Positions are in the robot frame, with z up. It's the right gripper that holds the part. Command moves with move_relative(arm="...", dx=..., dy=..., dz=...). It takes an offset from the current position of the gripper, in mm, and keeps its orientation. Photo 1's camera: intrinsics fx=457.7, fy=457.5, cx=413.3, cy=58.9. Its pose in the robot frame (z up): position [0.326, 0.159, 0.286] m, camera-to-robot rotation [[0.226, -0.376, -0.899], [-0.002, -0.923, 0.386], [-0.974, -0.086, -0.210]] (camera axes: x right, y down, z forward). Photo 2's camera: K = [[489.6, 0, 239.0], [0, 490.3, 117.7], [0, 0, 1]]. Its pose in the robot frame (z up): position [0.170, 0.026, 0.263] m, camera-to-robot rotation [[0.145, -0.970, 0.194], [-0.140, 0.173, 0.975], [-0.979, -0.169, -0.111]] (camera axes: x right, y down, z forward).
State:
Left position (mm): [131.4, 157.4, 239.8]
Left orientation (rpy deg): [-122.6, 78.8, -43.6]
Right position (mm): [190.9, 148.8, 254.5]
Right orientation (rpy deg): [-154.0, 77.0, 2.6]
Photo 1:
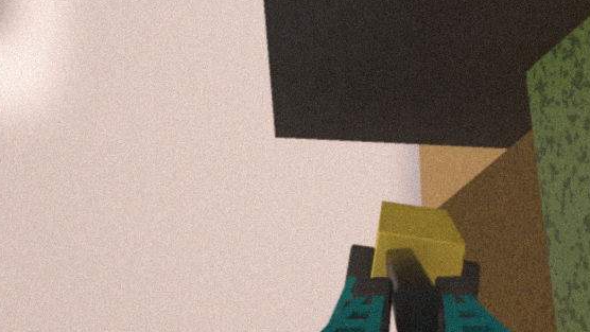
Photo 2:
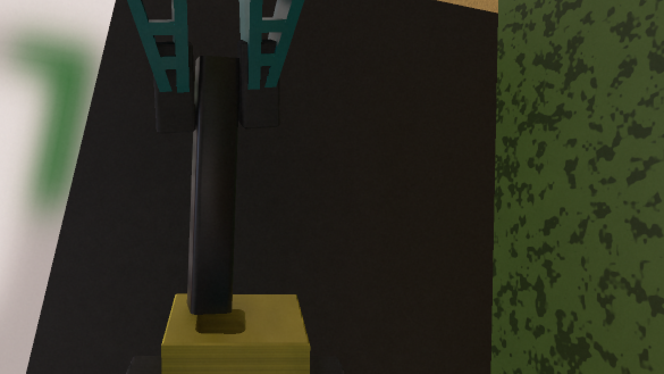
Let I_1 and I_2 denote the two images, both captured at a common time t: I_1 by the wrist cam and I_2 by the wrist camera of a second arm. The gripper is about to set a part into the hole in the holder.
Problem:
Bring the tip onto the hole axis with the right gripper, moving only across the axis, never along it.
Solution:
move_relative(arm="right", dx=-1.0, dy=-5.1, dz=-2.7)
